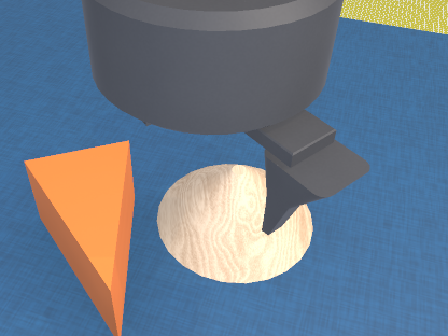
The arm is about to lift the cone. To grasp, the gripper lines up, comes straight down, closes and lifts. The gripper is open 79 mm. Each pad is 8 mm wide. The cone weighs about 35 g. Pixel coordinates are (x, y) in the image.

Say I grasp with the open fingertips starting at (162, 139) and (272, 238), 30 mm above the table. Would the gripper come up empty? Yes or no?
Yes
